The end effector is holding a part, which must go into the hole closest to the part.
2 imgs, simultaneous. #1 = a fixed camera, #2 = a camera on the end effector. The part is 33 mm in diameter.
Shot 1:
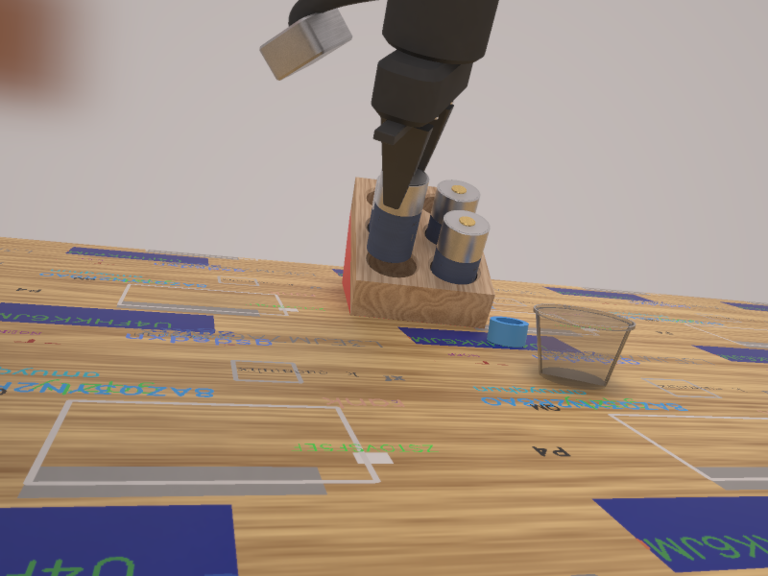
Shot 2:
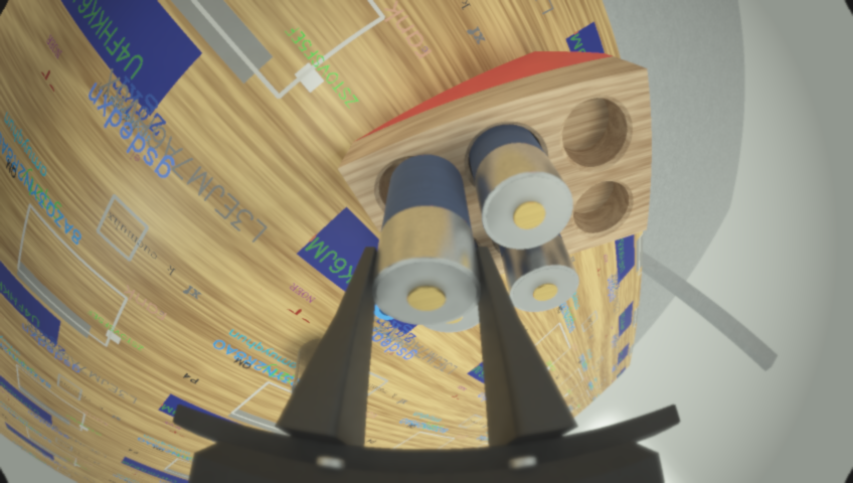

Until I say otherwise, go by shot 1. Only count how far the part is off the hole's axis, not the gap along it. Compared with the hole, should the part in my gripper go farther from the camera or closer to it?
It should go closer to the camera.
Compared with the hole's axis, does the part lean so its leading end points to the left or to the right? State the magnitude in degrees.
left, 1°
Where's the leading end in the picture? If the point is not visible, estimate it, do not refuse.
[389, 250]
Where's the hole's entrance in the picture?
[392, 261]
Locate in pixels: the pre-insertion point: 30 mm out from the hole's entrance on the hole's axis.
[400, 225]
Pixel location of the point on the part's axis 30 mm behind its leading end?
[396, 214]
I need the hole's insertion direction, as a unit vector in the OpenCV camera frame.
[-0.16, 0.79, 0.60]
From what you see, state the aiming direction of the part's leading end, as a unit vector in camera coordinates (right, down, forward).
[-0.18, 0.80, 0.57]
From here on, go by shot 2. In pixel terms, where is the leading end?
[426, 186]
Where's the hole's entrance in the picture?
[414, 193]
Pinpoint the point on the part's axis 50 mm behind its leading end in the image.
[426, 269]
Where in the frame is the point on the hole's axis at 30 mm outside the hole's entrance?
[410, 234]
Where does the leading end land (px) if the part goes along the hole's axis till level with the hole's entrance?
[426, 182]
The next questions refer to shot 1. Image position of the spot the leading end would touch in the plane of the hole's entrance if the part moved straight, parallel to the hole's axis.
[388, 255]
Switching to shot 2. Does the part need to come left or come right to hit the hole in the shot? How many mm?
Left, 5 mm
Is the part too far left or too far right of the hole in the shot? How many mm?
Right, 5 mm
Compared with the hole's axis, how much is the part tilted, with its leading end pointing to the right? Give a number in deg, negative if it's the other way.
-2
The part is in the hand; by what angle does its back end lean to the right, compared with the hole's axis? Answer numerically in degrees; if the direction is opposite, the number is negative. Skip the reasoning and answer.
+2
